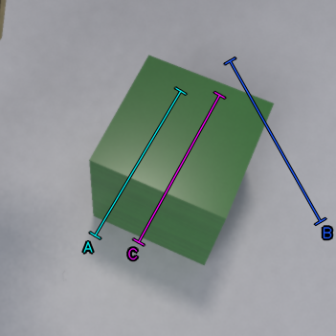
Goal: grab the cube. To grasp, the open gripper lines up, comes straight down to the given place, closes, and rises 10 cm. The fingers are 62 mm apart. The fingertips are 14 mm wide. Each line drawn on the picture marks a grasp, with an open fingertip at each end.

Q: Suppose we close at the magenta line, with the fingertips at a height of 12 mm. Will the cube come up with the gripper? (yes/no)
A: yes
